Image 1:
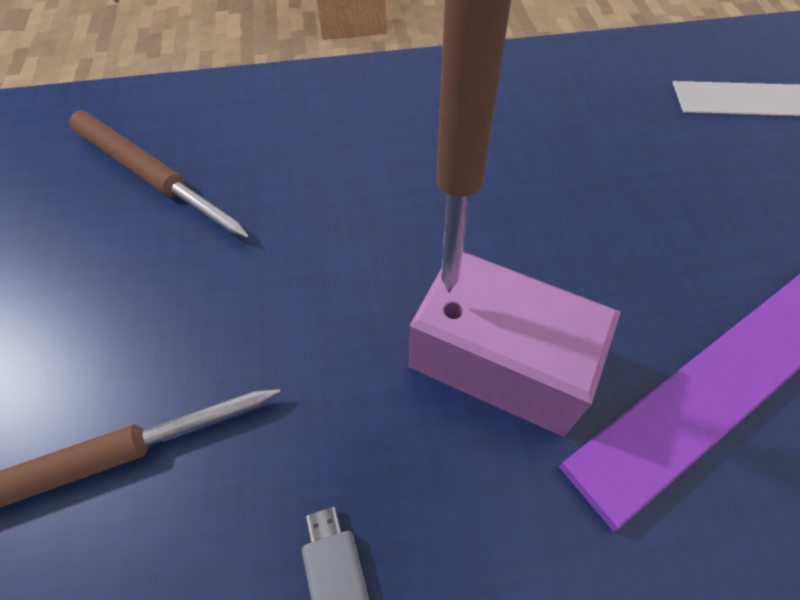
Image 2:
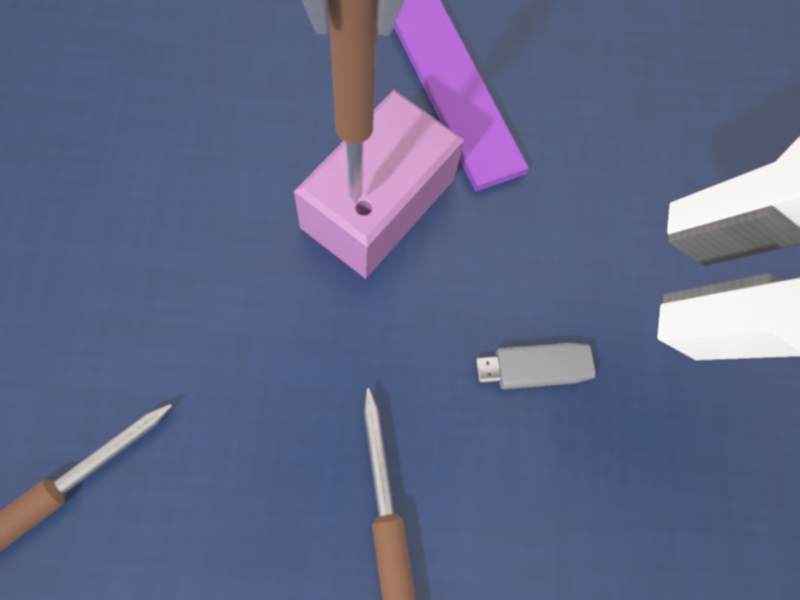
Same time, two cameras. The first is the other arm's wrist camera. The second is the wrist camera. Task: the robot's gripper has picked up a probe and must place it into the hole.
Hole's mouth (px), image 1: (453, 310)
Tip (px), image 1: (448, 291)
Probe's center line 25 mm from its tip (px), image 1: (455, 229)
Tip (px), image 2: (355, 202)
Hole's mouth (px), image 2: (363, 207)
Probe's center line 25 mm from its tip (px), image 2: (354, 159)
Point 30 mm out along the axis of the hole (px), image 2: (365, 154)
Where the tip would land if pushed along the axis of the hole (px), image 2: (355, 210)
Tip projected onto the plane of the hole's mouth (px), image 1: (447, 302)
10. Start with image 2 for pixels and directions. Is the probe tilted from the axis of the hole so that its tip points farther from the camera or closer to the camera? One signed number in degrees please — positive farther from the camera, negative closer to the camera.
1
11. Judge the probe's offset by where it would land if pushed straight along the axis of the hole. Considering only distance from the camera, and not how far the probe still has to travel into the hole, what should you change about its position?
Move it farther from the camera
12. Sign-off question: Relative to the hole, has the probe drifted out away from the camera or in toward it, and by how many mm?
In toward the camera, 1 mm
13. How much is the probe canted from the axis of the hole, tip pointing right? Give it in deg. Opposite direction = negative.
0
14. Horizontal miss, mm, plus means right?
-3 mm
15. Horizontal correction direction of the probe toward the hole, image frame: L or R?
R
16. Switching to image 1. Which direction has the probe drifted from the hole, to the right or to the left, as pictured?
It has drifted to the left.
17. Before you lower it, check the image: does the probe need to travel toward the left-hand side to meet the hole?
No
